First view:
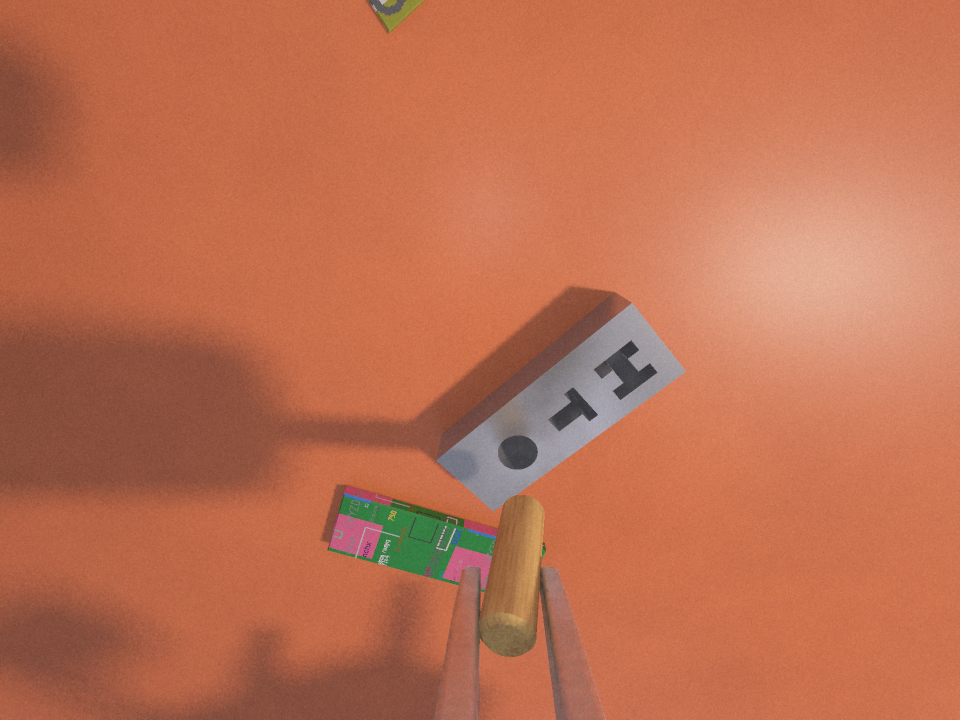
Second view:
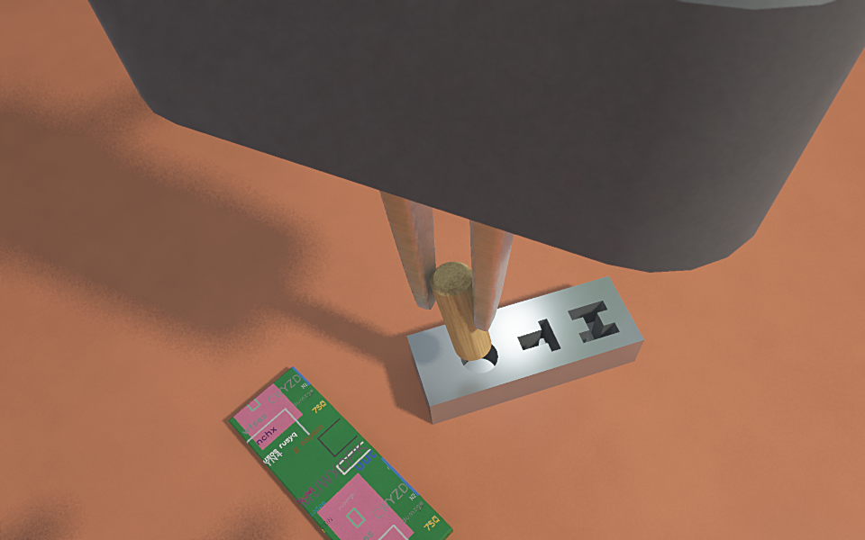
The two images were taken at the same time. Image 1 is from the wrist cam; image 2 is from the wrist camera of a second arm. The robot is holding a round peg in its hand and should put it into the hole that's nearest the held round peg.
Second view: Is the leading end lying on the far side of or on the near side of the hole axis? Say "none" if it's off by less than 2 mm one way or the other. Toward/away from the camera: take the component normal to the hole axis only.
near side
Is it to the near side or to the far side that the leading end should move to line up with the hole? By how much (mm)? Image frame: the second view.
far side, 6.2 mm
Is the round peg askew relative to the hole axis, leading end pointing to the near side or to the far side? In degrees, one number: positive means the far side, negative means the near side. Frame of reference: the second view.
-4
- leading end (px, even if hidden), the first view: (523, 509)
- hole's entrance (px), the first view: (517, 452)
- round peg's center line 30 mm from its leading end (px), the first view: (510, 601)
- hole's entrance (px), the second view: (479, 356)
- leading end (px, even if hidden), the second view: (473, 346)
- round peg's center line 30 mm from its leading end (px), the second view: (456, 293)
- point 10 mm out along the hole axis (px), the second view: (479, 343)
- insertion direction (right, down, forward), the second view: [0.06, 0.55, 0.83]
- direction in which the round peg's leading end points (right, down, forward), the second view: [0.22, 0.59, 0.77]
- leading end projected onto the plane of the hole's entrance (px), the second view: (473, 371)
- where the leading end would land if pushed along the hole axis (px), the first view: (519, 469)
